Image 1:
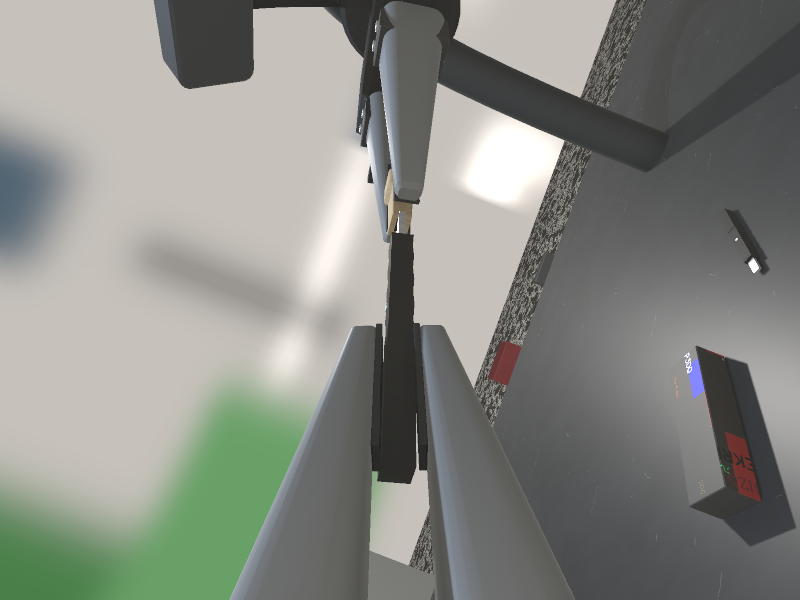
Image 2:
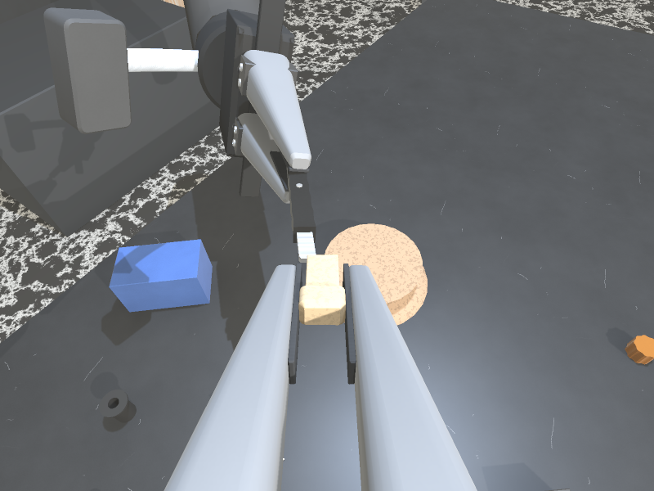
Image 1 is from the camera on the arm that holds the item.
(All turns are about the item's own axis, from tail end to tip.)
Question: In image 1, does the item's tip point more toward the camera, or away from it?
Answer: away
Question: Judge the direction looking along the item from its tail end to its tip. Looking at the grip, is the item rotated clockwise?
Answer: yes
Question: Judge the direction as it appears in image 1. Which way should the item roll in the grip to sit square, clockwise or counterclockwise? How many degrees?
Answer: counterclockwise, 9°
